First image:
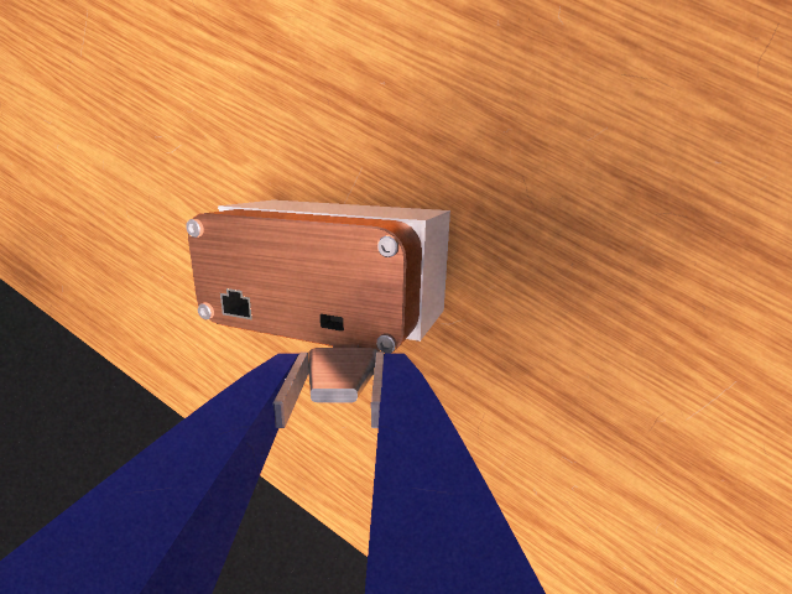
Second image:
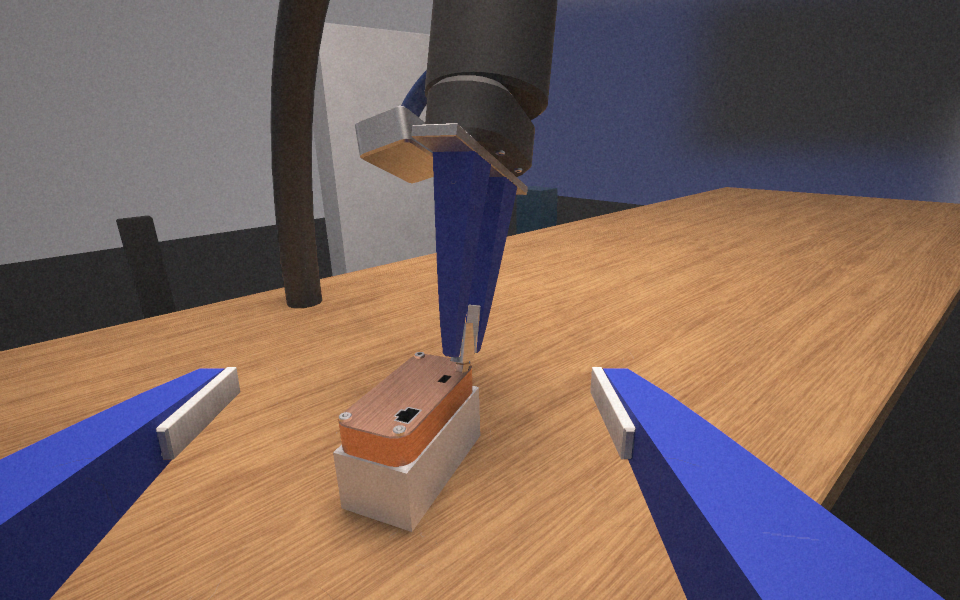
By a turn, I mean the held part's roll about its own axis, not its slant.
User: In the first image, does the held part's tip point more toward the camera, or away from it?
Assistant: Away

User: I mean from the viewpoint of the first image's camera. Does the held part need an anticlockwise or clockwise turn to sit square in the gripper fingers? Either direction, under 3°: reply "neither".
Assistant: neither

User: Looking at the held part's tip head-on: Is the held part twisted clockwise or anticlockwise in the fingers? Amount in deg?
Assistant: 0.0°
